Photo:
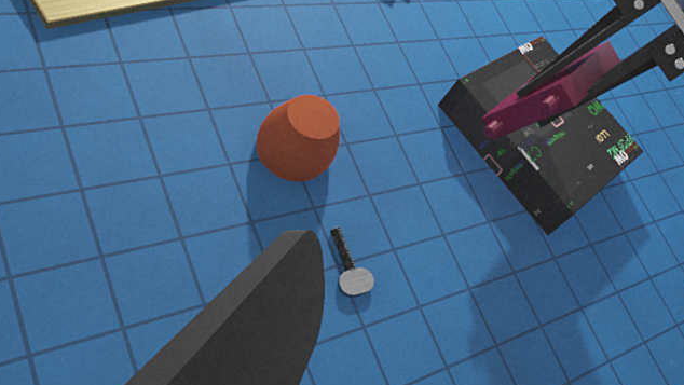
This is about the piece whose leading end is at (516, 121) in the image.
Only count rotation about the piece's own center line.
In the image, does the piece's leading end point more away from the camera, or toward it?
toward
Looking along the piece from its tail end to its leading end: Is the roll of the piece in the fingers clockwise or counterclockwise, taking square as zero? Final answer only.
counterclockwise
